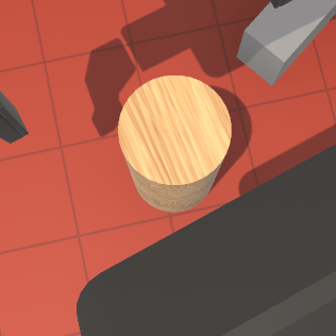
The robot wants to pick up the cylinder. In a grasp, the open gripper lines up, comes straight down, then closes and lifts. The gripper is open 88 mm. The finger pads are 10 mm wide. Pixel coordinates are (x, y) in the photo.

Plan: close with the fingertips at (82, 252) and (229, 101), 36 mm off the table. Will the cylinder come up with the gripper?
Yes.
